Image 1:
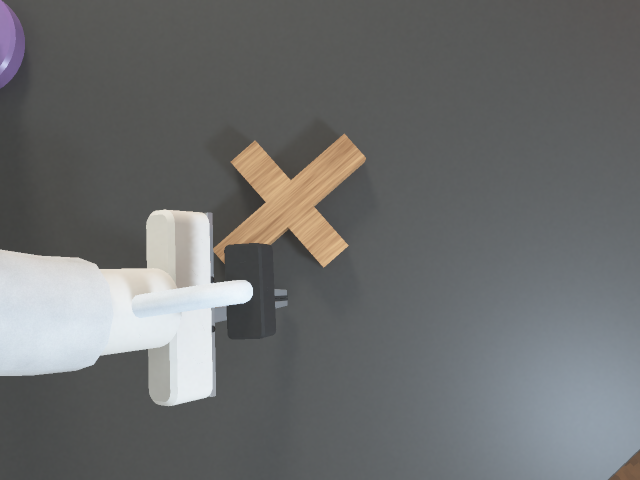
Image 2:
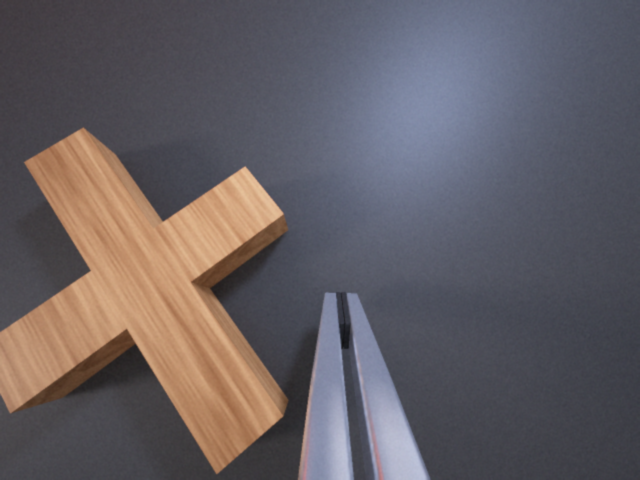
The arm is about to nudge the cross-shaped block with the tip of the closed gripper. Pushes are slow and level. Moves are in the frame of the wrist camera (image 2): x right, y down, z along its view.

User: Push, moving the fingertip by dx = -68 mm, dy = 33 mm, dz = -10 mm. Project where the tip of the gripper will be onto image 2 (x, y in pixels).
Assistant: (157, 397)

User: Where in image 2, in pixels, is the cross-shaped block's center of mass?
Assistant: (155, 280)

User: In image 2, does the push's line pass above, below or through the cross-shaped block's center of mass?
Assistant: Below it

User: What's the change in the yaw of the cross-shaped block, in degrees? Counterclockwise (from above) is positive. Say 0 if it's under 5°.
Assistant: -34
